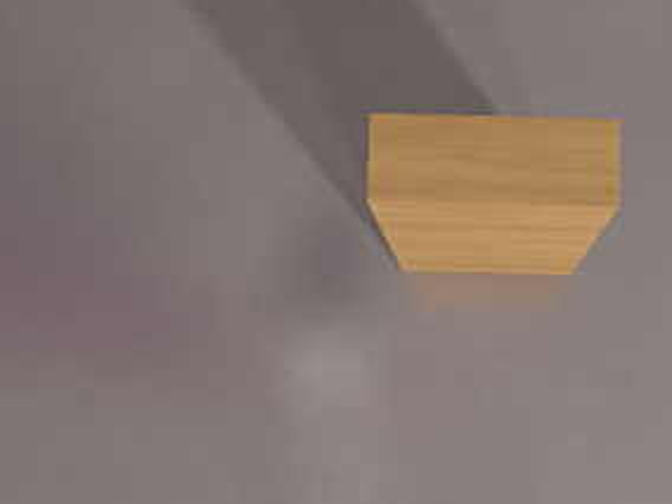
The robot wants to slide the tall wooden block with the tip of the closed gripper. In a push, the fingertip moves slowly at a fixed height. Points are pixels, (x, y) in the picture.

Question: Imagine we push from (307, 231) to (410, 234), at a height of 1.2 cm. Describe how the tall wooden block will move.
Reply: It slides along with almost no turn.
